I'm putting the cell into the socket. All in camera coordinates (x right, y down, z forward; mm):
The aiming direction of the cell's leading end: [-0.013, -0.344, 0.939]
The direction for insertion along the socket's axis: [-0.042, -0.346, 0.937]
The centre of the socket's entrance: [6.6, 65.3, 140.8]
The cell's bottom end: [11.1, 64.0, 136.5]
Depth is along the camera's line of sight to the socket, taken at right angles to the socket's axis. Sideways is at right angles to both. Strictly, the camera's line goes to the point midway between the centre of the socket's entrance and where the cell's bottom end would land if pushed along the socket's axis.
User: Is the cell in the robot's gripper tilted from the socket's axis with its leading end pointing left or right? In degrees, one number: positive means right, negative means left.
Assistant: 2
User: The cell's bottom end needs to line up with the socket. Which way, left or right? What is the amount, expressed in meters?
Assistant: Left, 0.0046 m
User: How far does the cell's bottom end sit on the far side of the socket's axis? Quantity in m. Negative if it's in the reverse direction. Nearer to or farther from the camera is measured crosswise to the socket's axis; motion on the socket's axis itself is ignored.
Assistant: -0.0022
